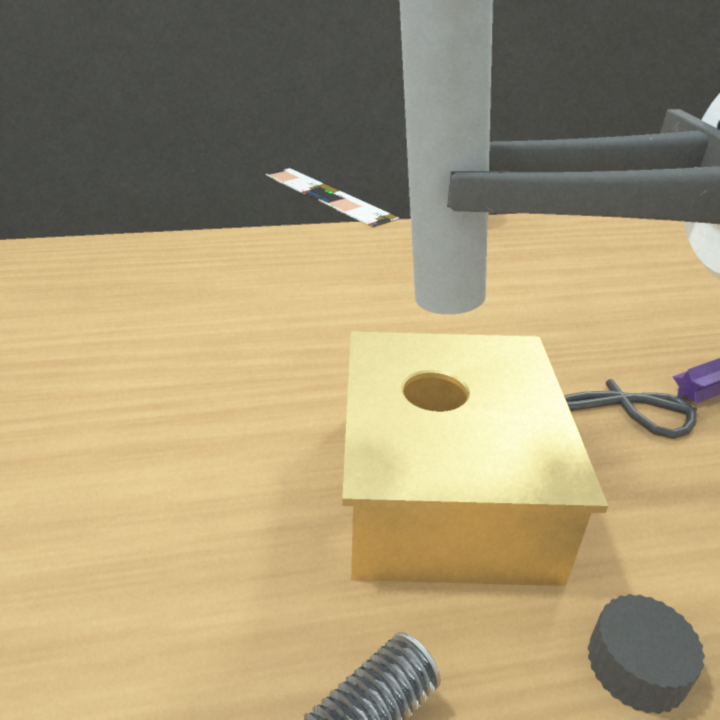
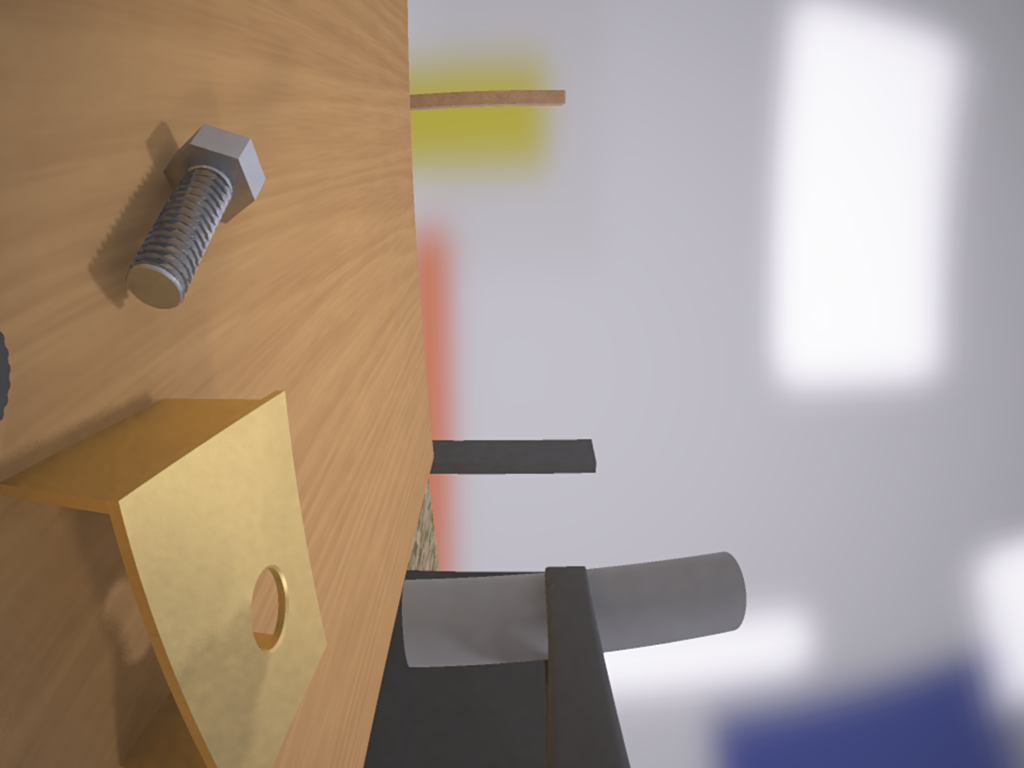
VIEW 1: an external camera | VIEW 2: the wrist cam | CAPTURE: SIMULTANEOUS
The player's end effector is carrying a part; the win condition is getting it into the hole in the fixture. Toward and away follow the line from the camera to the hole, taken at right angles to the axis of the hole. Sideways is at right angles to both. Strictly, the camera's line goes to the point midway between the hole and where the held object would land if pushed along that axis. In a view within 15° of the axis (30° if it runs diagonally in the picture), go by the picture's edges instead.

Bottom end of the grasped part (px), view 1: (450, 296)
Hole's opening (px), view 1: (435, 389)
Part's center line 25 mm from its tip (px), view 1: (449, 232)
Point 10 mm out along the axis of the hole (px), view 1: (437, 369)
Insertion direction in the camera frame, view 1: [-0.02, 0.82, 0.57]
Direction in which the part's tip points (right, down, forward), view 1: [0.10, 0.82, 0.57]
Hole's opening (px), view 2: (271, 609)
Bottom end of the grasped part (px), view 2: (407, 623)
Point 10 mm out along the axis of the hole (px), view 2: (301, 612)
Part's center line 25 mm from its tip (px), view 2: (495, 619)
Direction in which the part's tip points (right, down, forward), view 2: [-0.99, 0.04, -0.10]
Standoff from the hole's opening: 43.2 mm
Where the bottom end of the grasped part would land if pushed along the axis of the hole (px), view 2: (269, 611)
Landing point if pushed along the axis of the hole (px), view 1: (438, 390)
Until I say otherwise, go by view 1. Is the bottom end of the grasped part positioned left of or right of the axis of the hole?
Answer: Right
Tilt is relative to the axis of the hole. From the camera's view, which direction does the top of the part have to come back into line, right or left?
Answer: Right
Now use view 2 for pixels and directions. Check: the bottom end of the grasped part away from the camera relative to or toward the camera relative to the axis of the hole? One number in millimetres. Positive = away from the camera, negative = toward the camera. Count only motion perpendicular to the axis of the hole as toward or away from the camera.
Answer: -1.1
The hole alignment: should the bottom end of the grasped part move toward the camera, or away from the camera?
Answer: Away
